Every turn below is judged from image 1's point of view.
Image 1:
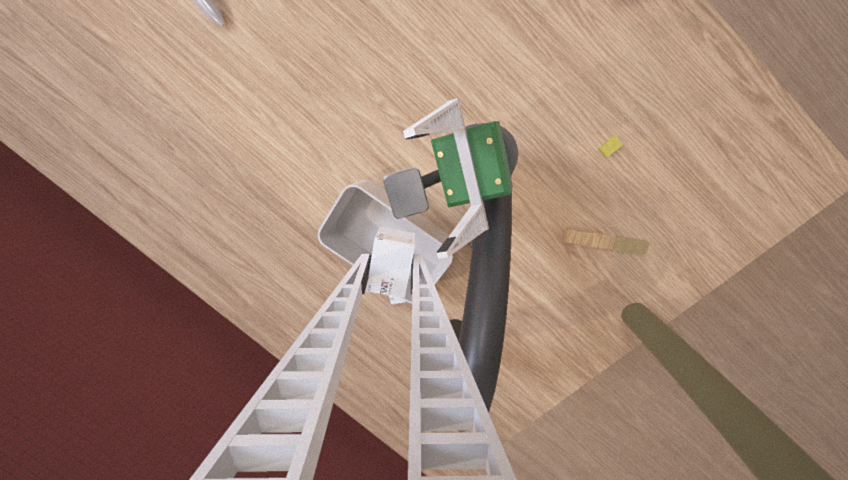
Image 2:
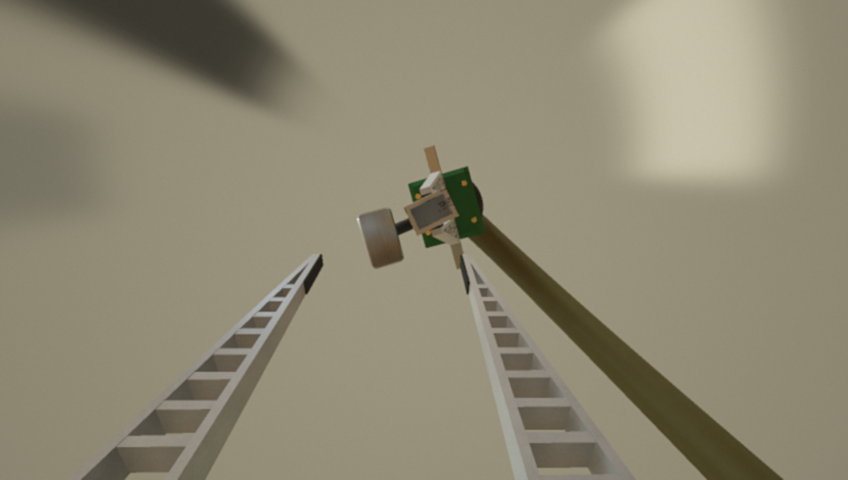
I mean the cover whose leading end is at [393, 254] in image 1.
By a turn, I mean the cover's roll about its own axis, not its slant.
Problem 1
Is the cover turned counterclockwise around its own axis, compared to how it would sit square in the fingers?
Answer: No
